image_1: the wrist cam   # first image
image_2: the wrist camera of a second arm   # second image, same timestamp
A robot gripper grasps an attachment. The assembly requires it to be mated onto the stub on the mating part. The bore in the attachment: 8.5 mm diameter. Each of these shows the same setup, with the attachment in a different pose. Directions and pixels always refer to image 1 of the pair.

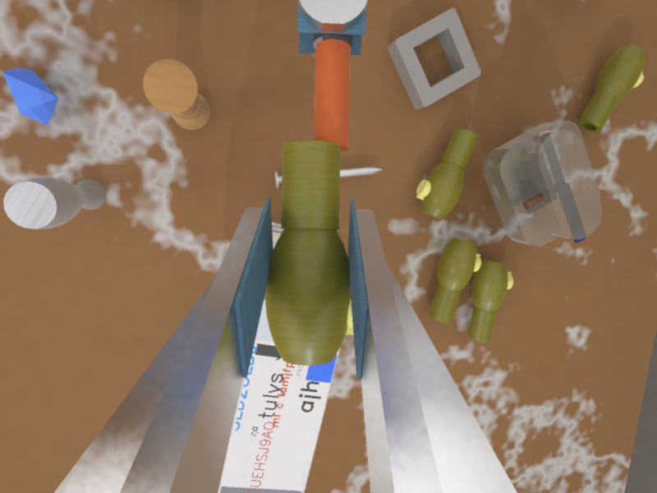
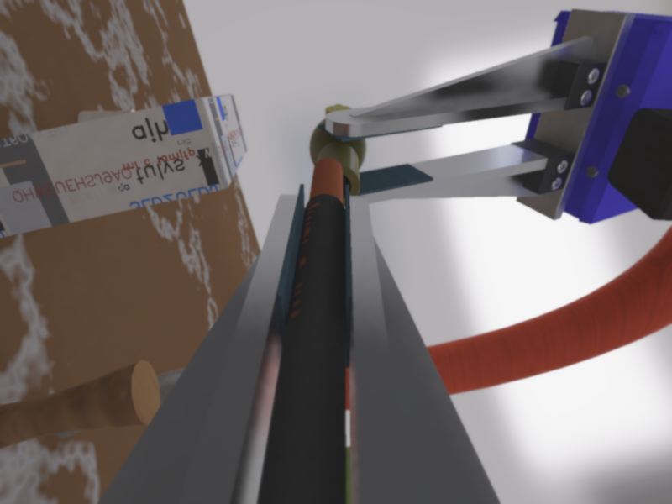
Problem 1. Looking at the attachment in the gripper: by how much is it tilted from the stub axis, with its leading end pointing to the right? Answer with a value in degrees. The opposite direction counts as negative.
0.0

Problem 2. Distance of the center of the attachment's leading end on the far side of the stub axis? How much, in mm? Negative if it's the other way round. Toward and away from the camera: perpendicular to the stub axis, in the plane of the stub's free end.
-2.6

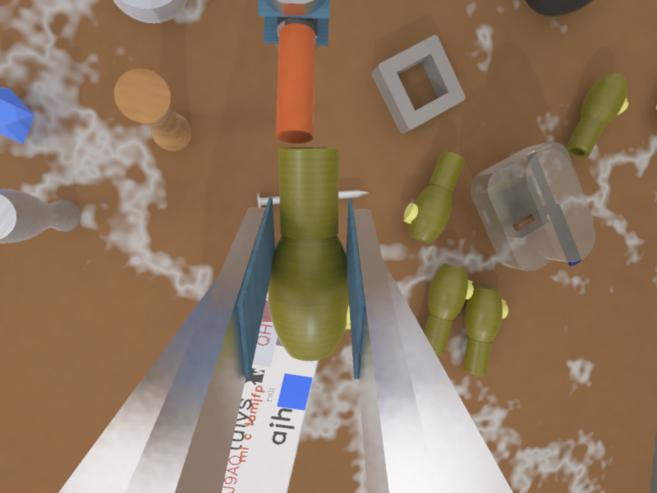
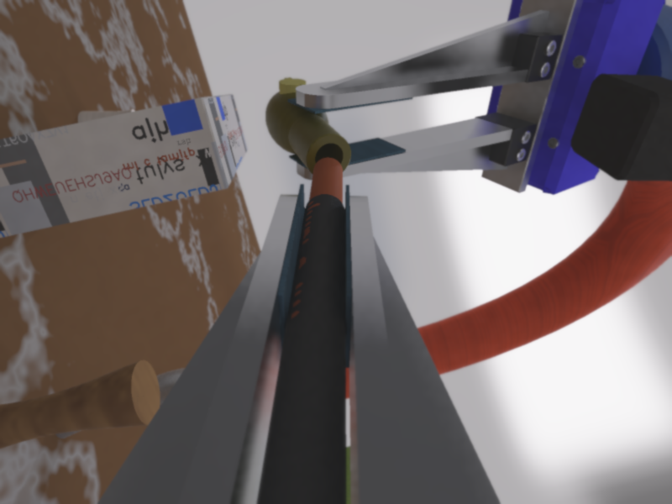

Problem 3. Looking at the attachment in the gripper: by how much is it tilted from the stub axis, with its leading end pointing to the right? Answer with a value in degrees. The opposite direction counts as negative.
-2.1

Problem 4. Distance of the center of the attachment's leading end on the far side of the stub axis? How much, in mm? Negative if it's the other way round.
-0.4

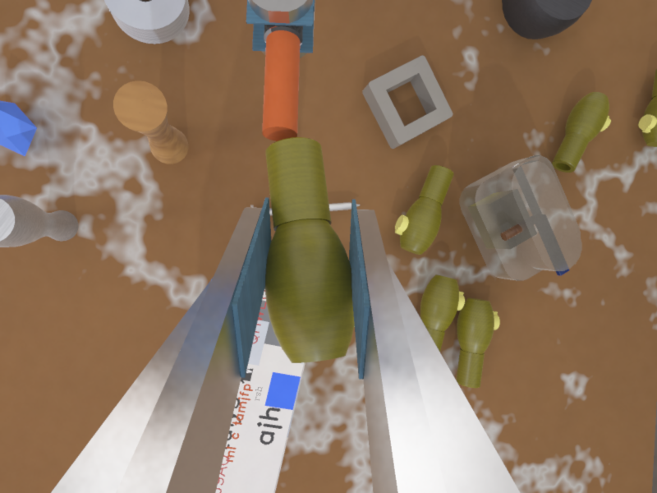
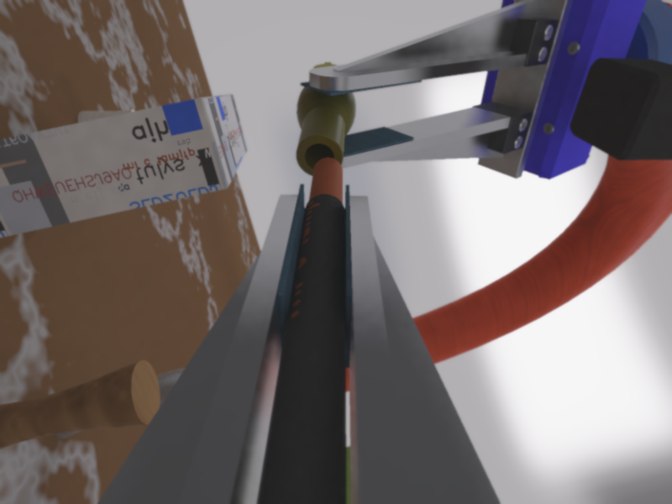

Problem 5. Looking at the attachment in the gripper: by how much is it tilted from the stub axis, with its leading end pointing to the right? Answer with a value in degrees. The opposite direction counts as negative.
-8.0

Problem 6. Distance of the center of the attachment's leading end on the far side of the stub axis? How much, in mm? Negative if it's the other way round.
2.3

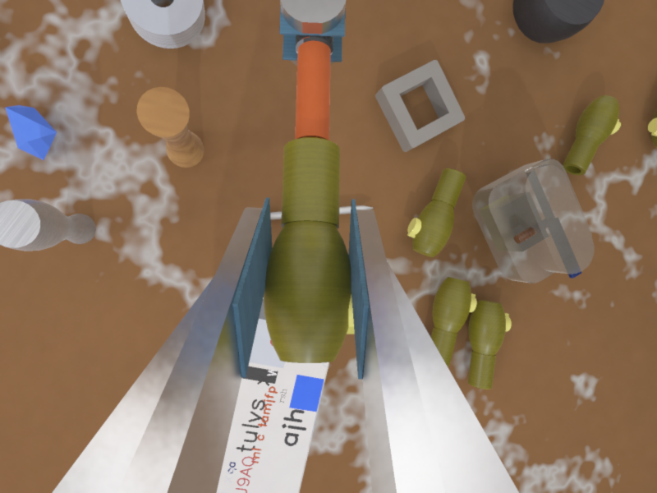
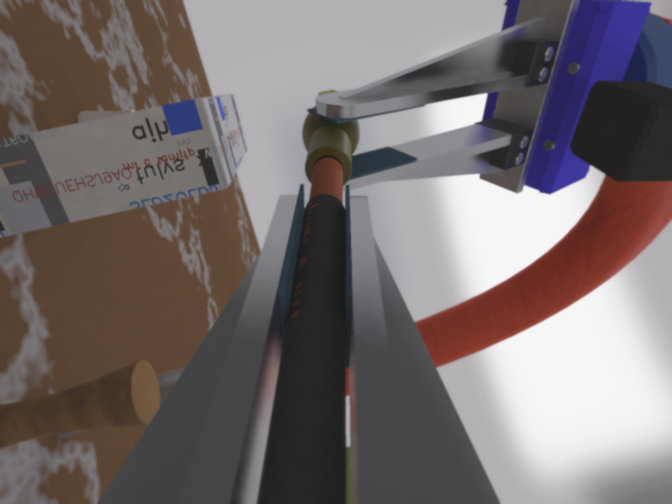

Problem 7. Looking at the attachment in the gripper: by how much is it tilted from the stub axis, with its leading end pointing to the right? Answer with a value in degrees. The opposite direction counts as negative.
0.0

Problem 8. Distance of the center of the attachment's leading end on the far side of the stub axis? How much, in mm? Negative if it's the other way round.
0.0
